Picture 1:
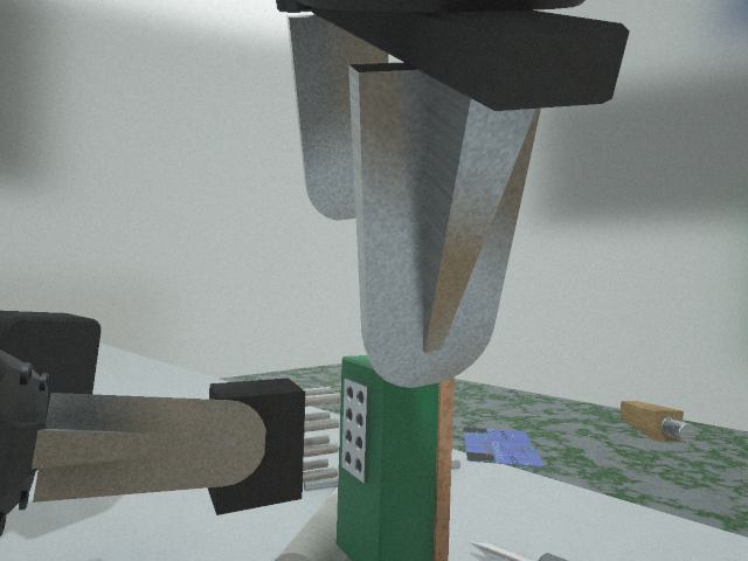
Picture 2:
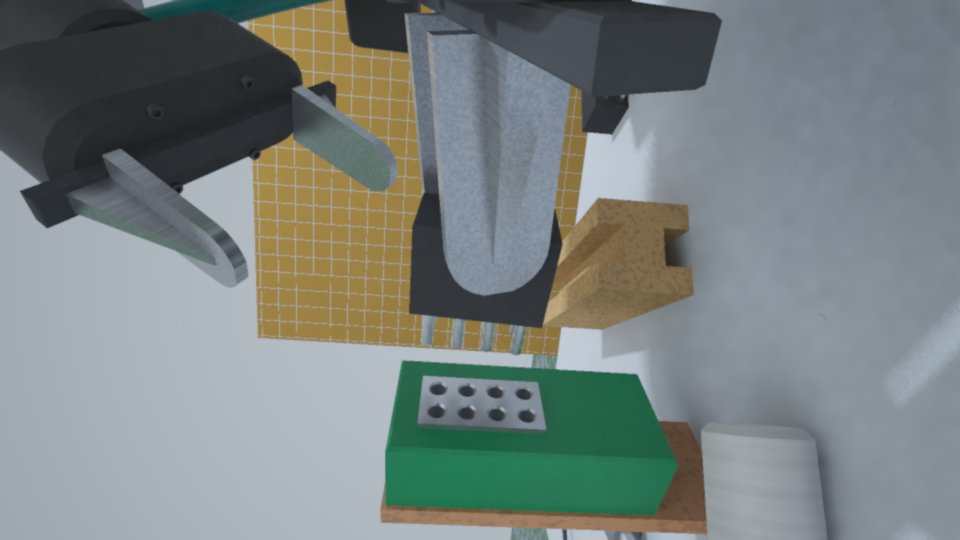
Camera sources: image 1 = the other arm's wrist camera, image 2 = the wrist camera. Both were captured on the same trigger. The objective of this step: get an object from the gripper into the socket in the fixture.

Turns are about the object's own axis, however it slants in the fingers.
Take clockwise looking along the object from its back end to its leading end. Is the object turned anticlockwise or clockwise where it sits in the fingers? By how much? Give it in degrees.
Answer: Clockwise, 17°
